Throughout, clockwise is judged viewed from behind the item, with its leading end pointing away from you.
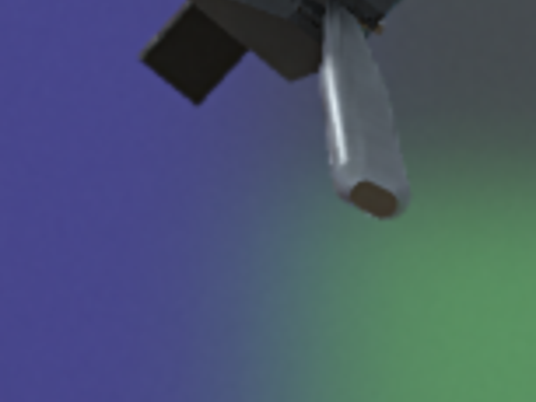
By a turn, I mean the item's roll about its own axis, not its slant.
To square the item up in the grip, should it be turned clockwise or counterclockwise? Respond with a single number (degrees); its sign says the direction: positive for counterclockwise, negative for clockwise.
11.8

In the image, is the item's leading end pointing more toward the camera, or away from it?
toward
